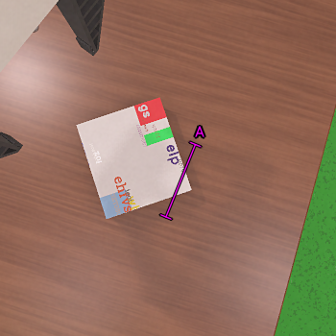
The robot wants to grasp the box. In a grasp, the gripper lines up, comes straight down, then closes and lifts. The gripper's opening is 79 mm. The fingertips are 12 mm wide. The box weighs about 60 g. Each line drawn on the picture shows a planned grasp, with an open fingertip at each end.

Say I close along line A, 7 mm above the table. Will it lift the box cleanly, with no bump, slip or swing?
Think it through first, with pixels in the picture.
Open fingertips: (165, 216) and (195, 144)
Way in: clear.
The fingers overlap it by 22 mm from their tips.
They meet a corner or a slope.
That's too steep for friction to hold.
Answer: No
